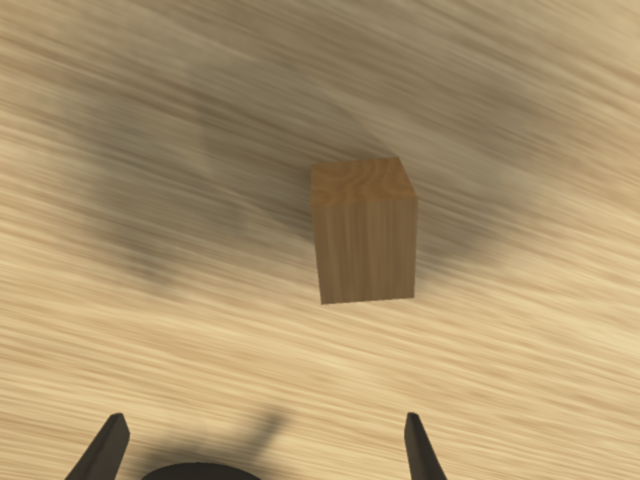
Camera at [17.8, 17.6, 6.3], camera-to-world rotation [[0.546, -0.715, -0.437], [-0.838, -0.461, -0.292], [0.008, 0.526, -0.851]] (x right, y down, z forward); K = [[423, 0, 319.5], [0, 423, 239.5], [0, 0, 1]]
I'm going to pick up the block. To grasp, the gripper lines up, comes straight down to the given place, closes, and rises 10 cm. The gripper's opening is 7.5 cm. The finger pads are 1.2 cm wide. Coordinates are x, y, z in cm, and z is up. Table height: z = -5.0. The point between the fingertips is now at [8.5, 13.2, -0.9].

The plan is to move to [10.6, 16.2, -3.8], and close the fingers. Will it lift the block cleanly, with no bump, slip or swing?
No.
